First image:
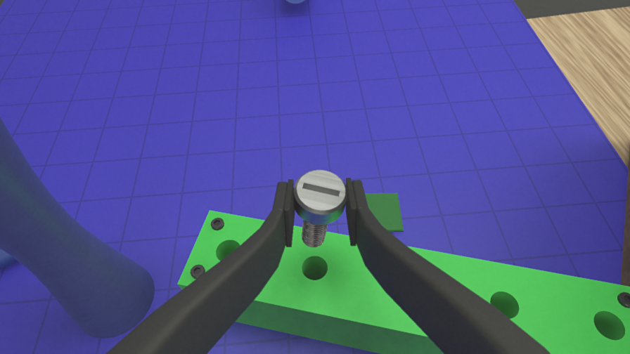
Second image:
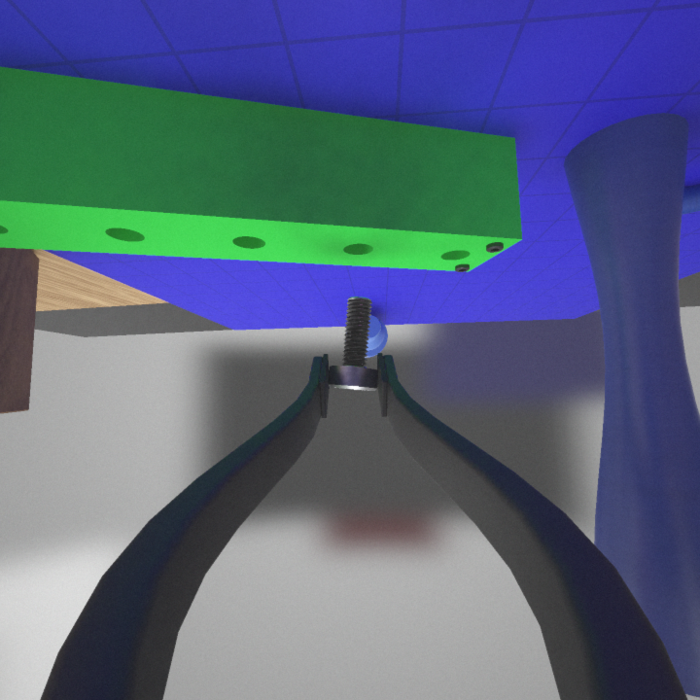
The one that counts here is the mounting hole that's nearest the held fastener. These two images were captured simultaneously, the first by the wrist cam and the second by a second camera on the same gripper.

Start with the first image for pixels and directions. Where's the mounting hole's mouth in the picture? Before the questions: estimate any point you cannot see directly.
(314, 267)
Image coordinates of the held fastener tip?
(313, 237)
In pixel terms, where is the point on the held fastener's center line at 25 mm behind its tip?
(320, 195)
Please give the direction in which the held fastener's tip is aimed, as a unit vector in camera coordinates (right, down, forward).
[-0.09, 0.60, 0.80]
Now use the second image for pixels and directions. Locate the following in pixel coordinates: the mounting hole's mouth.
(358, 249)
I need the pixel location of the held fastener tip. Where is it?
(359, 299)
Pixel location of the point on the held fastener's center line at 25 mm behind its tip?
(353, 379)
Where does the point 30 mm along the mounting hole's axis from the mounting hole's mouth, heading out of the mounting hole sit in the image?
(360, 346)
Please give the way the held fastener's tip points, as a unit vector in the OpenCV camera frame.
[0.09, -0.99, 0.11]
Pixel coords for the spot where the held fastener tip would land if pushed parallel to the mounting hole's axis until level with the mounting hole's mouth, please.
(358, 254)
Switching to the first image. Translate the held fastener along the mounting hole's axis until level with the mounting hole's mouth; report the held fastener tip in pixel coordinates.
(314, 256)
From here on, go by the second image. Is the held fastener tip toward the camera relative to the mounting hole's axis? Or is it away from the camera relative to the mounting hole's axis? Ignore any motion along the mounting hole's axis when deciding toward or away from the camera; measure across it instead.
Away
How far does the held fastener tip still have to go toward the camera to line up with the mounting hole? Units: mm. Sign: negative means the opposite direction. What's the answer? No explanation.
4.3
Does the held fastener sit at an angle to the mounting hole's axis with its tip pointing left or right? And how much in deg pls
Right, 6 deg
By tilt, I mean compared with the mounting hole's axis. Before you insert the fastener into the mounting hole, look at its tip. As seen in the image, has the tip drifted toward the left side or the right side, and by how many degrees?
The right side, 6 degrees
